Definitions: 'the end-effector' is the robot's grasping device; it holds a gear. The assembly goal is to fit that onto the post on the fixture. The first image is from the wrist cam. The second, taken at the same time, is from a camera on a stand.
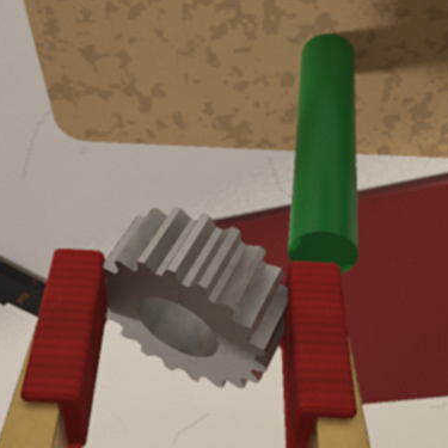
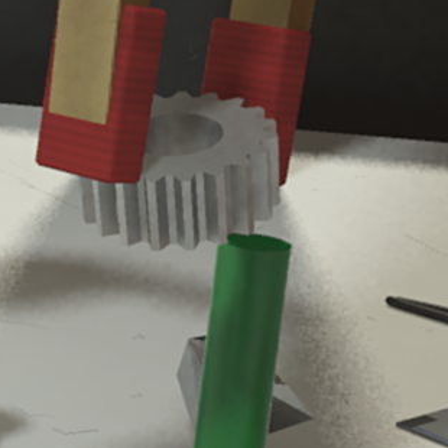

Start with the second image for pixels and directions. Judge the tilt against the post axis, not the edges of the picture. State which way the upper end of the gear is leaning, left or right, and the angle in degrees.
Left, 8 degrees
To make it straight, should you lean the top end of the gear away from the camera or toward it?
away
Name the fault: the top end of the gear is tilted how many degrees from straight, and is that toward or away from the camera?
17 degrees toward the camera
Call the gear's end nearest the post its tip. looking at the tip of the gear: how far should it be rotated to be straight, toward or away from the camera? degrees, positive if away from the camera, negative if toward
-17°
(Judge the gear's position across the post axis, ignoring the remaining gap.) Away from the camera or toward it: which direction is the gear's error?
Toward the camera.
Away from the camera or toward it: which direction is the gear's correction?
Away from the camera.
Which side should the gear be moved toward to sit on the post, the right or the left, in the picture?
right
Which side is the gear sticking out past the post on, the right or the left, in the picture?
left
